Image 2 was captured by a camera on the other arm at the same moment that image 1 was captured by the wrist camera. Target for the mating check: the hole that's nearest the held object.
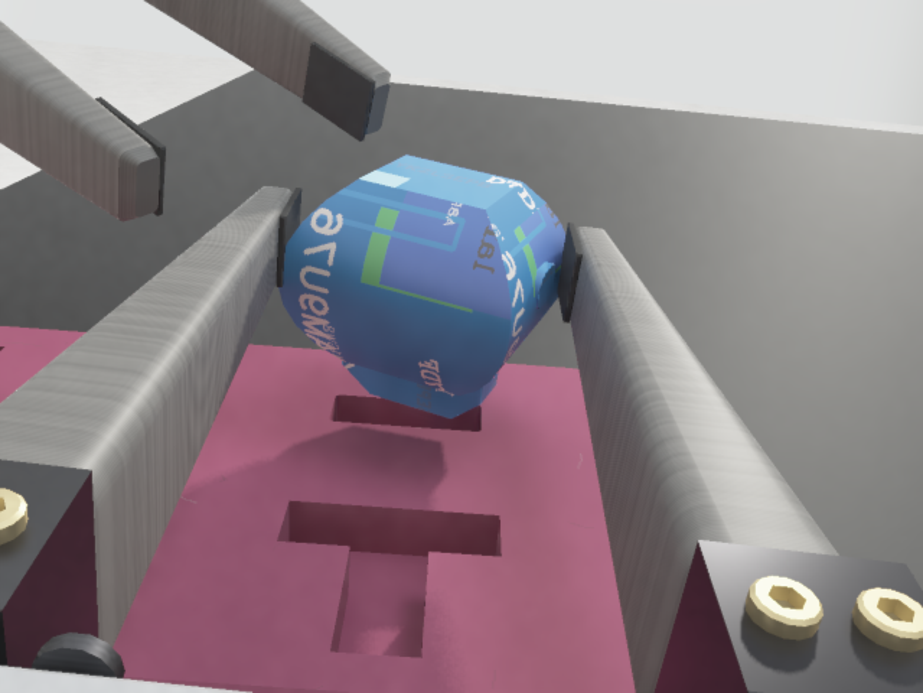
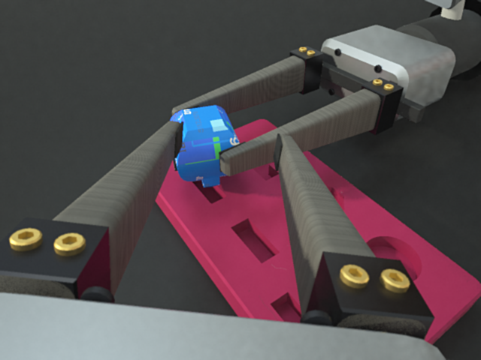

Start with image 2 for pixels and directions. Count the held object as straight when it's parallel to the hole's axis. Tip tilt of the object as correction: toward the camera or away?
As correction, the tip should be tilted 3.4° away from the camera.
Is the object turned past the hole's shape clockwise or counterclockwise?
clockwise
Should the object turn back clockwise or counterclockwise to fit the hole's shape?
counterclockwise
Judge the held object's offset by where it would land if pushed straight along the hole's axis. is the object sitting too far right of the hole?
yes
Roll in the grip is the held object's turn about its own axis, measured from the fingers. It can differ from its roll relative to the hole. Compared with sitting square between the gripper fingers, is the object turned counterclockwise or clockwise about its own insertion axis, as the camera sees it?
Clockwise
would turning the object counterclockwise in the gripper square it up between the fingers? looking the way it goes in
yes
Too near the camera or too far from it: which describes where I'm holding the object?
Too far from it.
